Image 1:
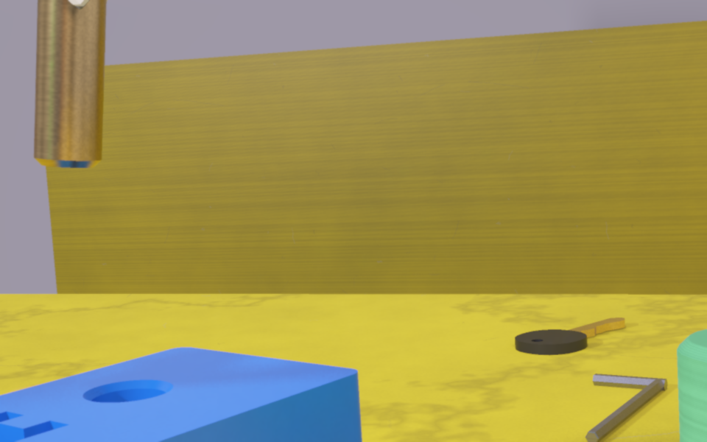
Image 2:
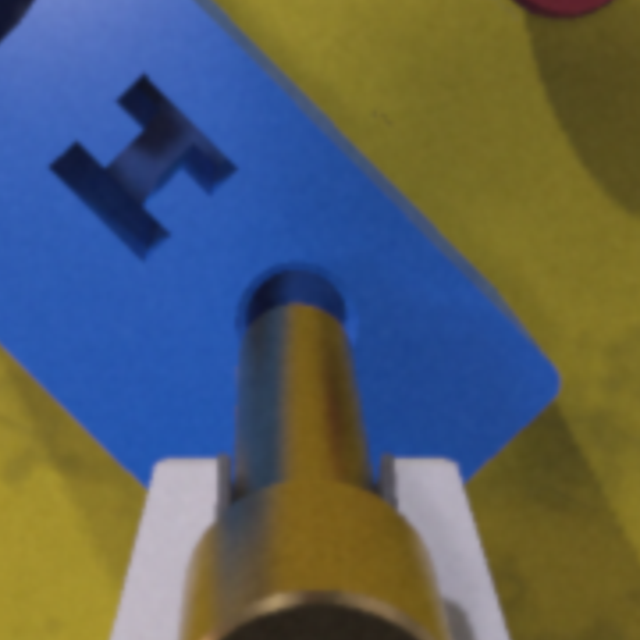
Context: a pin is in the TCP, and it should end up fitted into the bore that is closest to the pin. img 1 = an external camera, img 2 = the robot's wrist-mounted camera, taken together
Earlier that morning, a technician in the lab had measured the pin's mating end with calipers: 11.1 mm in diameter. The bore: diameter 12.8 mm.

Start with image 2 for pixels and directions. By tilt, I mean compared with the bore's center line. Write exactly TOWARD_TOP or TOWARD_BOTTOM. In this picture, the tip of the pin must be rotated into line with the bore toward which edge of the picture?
TOWARD_BOTTOM

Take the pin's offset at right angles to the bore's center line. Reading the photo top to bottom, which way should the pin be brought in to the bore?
Toward the bottom

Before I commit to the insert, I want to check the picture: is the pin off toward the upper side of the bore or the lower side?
It's off toward the upper side in the picture.

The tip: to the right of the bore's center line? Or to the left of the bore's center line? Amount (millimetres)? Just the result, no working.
left, 1.1 mm

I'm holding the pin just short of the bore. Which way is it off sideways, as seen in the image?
Left.

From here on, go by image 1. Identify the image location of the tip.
[67, 165]

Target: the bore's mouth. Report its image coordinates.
[128, 390]

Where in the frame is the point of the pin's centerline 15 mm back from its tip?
[70, 75]

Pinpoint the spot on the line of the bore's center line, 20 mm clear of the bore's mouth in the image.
[118, 275]

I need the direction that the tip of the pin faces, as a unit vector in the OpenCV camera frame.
[-0.05, 0.99, 0.10]

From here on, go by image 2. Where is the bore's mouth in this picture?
[296, 322]

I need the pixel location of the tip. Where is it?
[295, 354]

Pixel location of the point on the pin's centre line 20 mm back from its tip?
[301, 447]

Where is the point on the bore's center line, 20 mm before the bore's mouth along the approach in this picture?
[301, 367]

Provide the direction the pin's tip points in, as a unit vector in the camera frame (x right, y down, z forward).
[0.00, -0.19, 0.98]

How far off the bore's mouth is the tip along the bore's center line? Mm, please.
39.1 mm

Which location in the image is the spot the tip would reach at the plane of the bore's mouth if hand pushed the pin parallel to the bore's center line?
[287, 269]

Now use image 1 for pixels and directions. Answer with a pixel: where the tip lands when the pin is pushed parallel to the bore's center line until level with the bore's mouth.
[88, 395]

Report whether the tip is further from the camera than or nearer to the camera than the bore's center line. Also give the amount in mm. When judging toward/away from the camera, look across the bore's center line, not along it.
nearer, 0.3 mm
